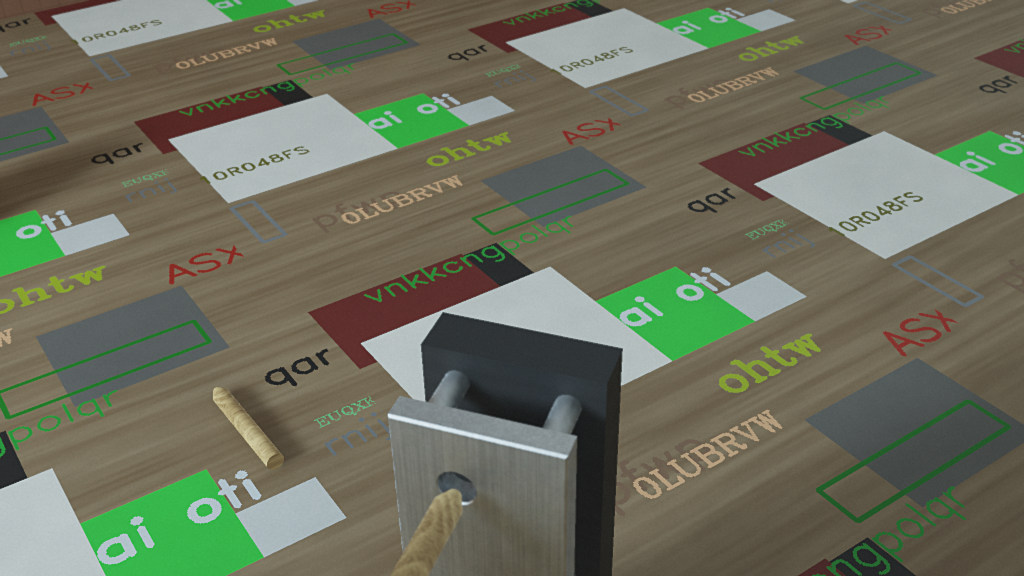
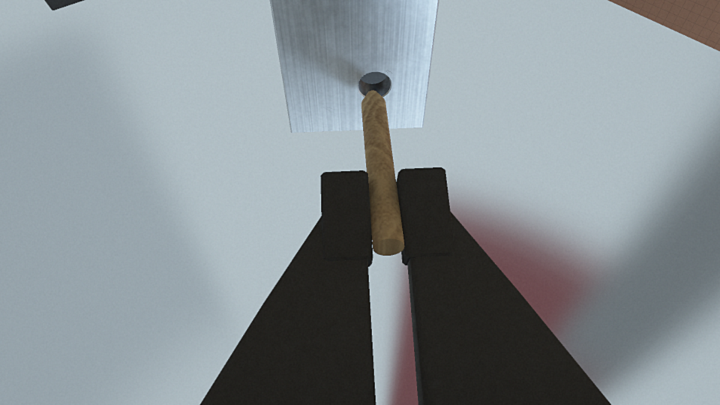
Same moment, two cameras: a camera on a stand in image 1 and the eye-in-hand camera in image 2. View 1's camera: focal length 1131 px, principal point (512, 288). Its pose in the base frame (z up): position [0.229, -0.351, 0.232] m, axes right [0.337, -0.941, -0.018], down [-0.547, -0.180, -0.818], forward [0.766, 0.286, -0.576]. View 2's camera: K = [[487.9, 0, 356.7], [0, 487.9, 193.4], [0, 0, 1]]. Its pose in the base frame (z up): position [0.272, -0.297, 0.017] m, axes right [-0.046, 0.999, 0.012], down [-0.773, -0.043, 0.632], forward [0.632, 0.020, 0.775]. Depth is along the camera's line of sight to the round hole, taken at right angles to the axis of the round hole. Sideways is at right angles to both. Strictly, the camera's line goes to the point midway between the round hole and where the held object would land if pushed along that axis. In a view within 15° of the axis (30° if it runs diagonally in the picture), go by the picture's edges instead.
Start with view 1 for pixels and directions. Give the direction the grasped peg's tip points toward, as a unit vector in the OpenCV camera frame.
[0.34, -0.54, 0.77]
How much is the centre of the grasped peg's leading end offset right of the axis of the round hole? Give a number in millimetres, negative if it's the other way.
0.3
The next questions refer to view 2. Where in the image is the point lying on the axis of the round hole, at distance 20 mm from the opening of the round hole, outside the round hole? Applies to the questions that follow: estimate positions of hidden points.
(381, 149)
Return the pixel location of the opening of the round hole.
(374, 85)
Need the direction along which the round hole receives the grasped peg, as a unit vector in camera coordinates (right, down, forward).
[-0.05, -0.77, 0.63]
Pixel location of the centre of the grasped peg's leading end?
(372, 94)
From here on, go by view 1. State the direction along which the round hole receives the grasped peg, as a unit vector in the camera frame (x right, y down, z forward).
[0.34, -0.55, 0.77]
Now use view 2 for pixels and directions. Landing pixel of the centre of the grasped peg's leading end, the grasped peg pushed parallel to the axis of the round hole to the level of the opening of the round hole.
(371, 88)
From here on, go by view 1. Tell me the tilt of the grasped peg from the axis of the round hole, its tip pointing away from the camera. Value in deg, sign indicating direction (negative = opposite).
1
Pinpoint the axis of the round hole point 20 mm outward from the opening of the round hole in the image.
(410, 571)
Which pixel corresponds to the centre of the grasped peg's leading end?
(455, 493)
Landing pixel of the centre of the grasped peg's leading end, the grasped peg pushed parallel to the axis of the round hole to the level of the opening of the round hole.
(459, 486)
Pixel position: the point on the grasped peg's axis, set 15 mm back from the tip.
(420, 555)
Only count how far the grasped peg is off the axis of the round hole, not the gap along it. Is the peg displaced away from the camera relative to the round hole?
No
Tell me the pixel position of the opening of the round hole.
(456, 488)
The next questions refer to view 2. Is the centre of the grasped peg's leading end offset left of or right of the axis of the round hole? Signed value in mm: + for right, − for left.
-0.7
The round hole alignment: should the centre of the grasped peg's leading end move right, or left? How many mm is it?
right, 0.7 mm
